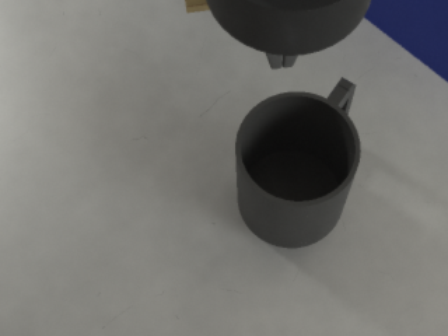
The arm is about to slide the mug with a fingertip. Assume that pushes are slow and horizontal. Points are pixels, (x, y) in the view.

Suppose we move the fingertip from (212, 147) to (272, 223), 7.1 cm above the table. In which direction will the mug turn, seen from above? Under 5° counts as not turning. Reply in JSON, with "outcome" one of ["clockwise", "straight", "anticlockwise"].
{"outcome": "anticlockwise"}
